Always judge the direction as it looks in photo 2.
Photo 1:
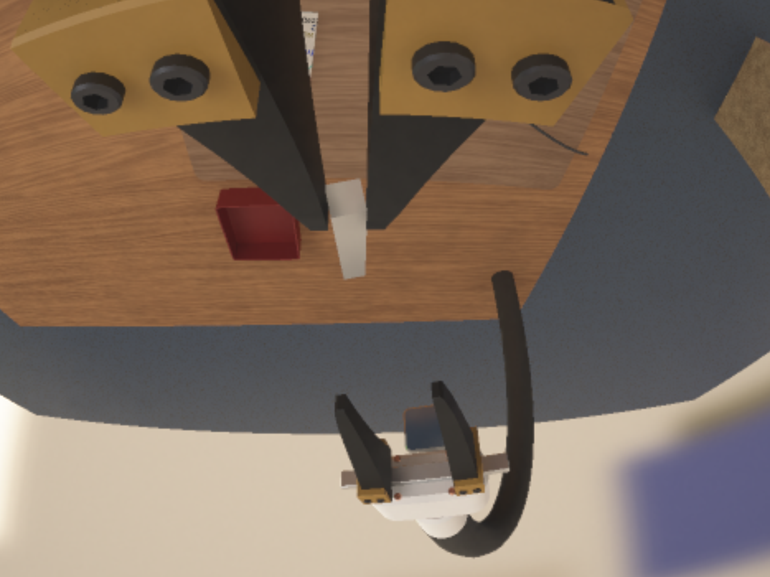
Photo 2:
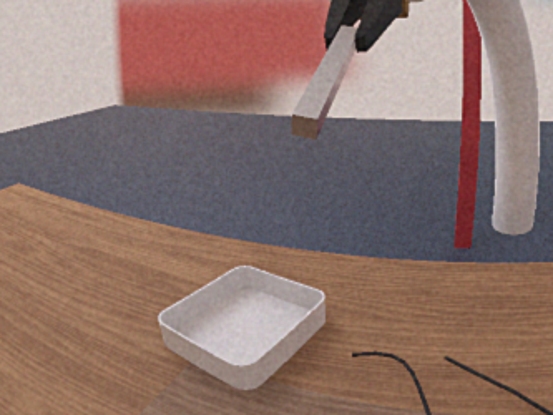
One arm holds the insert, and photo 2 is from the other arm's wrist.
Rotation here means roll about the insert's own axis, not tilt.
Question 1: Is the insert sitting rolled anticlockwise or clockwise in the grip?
clockwise
